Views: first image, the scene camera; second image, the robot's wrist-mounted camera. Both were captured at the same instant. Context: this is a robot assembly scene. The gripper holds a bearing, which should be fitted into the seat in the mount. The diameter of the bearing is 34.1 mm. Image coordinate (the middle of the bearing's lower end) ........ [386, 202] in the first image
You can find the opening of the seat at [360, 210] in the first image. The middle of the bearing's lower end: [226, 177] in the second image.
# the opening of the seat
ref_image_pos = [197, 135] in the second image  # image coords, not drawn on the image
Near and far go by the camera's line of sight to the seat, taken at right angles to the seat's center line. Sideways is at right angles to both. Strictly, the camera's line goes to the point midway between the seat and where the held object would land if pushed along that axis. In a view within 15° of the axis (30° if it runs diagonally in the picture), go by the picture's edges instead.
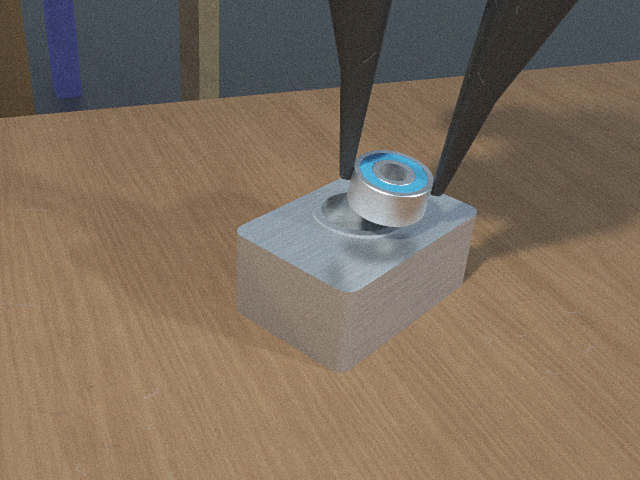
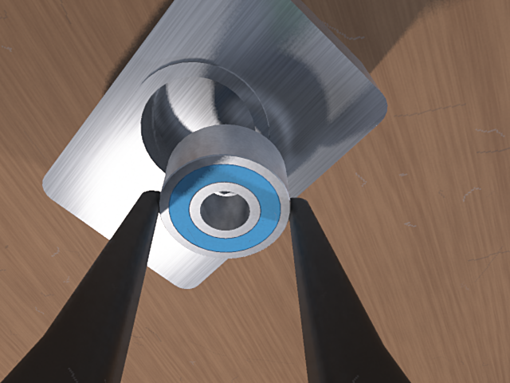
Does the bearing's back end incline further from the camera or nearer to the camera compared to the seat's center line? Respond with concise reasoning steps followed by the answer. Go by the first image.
Leading end at [386, 202]
10 mm back along its center line: [391, 182]
If it were straight, that would be at [388, 181]
The difference has a component of 1.2 px nearer to the camera
At about 1.07 px/mm, that's 1.2 / 1.07 = 1.1 mm
Its back end leans asin(1.1 / 10) = 6° that way, so its leading end points further from the camera
Answer: nearer
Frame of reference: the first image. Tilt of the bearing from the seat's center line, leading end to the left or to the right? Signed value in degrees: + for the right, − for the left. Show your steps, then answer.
Leading end at [386, 202]
10 mm back along its center line: [391, 182]
If it were straight, that would be at [388, 181]
The difference has a component of 2.5 px to the right
At about 2.38 px/mm, that's 2.5 / 2.38 = 1.1 mm
Its back end leans asin(1.1 / 10) = 6° that way, so its leading end points to the left
Answer: -6
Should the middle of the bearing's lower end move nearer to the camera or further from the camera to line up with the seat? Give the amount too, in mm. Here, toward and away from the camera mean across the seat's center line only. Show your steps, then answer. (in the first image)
The first image: leading end at [386, 202], seat at [360, 210]
The second image: leading end at [226, 177], seat at [197, 135]
Let g be the gap along the axis, d the offset away from the first image's camera, and s the offset to the right in the first image
s ≈ 10.7 mm
In the first image it looks 4.9 mm out along the axis: 0.87 g + 0.49 d - 0.01 s = 4.9
In the second image it looks 7.2 mm out along the axis: 0.41 g - 0.86 d - 0.31 s = 7.2
Solving: g = 10.0 mm, d = -7.5 mm
Answer: 7.5 mm further
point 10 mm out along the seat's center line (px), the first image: [362, 190]
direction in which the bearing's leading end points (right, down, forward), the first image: [-0.16, 0.77, 0.62]
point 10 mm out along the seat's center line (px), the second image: [191, 148]
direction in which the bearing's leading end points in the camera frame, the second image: [-0.02, -0.58, 0.81]
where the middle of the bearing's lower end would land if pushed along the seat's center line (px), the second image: [230, 163]
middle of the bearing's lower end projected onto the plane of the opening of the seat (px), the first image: [383, 222]
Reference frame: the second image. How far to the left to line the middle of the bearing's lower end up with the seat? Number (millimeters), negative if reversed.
12.2
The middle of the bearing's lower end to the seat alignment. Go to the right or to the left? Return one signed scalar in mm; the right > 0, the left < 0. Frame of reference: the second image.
-12.2
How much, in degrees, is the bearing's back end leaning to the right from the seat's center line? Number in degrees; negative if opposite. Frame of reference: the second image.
7
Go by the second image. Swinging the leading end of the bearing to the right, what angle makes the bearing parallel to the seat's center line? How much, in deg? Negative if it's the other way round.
7
